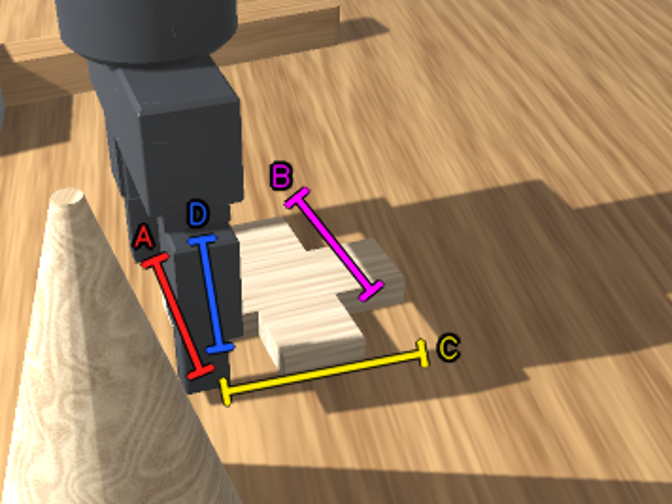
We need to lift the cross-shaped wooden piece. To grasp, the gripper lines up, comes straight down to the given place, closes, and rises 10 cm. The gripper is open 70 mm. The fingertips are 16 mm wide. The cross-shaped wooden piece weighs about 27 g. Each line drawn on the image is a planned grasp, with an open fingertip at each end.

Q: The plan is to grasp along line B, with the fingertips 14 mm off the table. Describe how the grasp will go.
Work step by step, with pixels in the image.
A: Open fingertips: (296, 197) and (371, 291)
Way in: clear.
Between the pads: nothing. They close 3 mm short of it.
Answer: The fingers miss it, and close on air.
